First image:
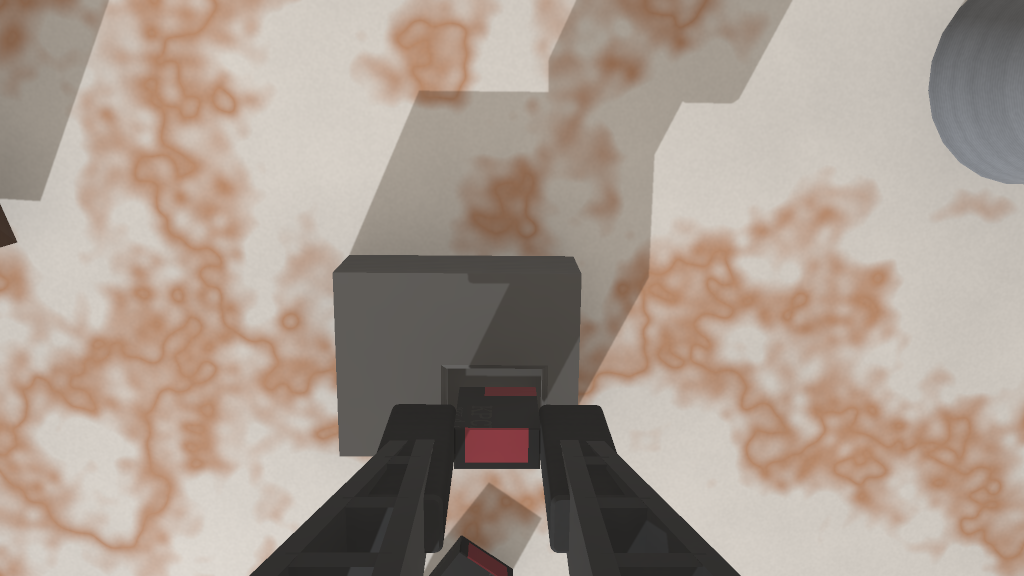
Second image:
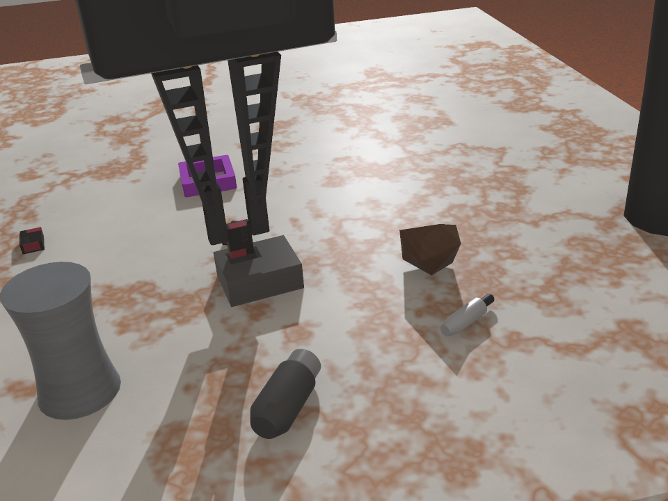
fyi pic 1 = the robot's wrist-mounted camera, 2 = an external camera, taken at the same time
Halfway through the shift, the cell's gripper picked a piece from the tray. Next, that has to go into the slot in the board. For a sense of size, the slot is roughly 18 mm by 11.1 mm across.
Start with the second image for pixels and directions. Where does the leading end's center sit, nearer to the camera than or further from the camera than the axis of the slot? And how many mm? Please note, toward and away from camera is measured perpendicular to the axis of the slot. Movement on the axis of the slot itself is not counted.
Further, 0.7 mm

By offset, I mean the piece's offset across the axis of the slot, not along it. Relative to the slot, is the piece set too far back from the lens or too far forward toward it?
Too far back from the lens, 0.7 mm.

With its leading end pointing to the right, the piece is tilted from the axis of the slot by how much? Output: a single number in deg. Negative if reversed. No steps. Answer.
0

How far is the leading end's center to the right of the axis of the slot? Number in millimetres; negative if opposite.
-0.8

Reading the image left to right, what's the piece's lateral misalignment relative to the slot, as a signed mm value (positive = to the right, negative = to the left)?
-0.8 mm

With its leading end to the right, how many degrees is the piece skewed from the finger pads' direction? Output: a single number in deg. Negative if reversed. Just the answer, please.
0

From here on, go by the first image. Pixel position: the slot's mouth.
(494, 398)

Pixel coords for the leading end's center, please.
(497, 404)

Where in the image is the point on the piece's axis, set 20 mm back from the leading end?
(497, 448)

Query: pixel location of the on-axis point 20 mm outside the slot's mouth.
(493, 440)

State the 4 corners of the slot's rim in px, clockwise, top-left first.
(446, 370), (542, 370), (541, 426), (446, 425)

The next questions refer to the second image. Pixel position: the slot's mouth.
(243, 255)

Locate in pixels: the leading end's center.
(241, 253)

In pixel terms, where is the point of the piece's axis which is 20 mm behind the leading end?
(237, 224)

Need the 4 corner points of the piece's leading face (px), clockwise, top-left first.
(228, 253), (251, 247), (254, 253), (231, 259)

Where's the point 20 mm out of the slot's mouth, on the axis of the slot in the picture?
(238, 226)

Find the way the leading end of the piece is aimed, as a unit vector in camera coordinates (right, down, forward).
[0.06, 0.84, 0.54]

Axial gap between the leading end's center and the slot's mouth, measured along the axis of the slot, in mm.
1.1 mm

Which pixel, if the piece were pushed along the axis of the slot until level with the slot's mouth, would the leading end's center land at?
(241, 254)

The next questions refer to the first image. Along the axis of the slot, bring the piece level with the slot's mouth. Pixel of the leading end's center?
(497, 402)
